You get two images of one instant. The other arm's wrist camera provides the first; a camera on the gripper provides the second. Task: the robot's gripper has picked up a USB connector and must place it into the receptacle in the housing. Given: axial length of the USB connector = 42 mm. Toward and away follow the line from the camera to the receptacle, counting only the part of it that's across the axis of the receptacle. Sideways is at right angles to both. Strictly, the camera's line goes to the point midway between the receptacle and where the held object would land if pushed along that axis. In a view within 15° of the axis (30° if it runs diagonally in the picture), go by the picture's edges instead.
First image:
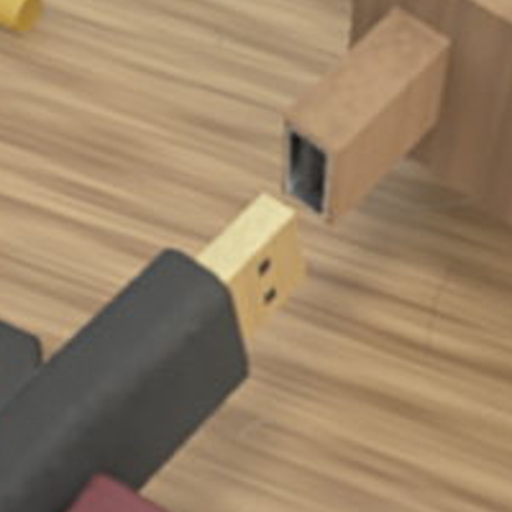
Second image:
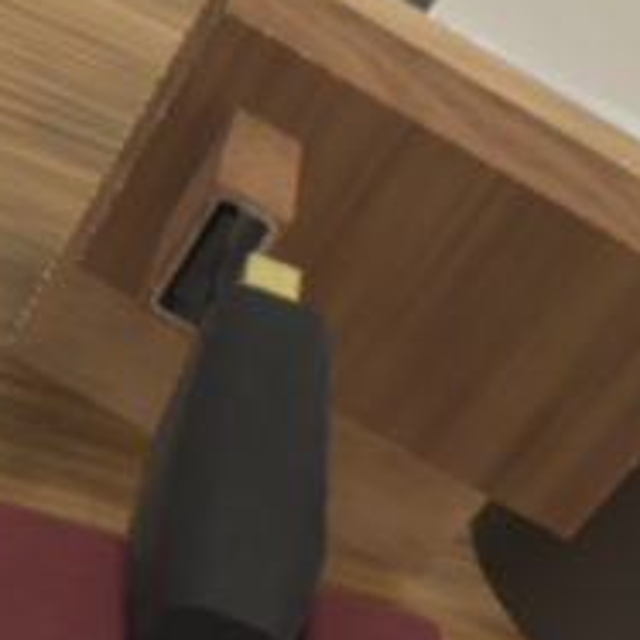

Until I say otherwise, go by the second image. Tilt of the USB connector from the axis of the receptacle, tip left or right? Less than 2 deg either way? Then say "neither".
neither

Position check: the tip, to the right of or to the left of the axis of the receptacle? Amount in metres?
0.0042 m right

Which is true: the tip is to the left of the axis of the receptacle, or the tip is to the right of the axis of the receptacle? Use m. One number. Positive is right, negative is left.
0.0042

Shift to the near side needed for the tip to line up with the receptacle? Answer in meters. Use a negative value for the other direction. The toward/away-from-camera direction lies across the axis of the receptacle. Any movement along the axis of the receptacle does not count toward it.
0.0001

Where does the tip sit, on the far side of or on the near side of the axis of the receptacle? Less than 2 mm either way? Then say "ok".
ok

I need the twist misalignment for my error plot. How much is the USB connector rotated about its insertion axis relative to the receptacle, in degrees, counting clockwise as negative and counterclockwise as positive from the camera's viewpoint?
9°

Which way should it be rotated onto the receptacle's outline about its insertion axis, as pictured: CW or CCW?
CW
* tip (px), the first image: (286, 235)
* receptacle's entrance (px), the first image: (307, 173)
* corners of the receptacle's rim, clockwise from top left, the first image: (290, 127), (327, 153), (323, 217), (288, 192)
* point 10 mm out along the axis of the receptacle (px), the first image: (248, 231)
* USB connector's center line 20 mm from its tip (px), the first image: (157, 364)
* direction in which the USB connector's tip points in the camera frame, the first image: [0.66, -0.62, 0.43]
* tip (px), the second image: (250, 320)
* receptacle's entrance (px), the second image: (212, 265)
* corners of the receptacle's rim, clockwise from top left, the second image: (222, 196), (273, 225), (203, 331), (154, 304)
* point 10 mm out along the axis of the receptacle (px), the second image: (199, 318)
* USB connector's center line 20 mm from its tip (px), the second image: (227, 459)
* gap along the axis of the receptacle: 0.0083 m
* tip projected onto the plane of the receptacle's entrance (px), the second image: (257, 276)
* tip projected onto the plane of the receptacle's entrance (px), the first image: (335, 186)

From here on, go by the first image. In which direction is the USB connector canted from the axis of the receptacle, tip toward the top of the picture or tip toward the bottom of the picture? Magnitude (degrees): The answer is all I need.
0 deg
